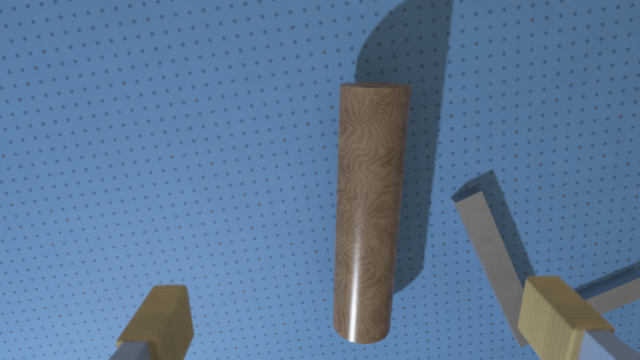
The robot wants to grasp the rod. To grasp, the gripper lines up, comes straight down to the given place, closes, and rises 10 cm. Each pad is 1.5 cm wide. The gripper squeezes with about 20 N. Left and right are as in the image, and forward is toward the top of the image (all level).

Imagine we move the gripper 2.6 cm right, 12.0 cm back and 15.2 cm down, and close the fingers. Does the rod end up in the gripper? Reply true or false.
true

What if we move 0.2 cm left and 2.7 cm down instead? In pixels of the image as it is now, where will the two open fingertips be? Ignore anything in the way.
(209, 260) and (475, 254)

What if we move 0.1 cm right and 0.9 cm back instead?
(199, 335) and (520, 328)

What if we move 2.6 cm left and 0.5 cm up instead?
(88, 322) and (433, 314)

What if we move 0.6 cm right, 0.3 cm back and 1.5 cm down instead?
(225, 290) and (514, 283)

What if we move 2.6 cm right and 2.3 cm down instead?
(289, 266) and (562, 259)

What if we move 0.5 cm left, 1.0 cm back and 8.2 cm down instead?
(233, 220) and (421, 216)
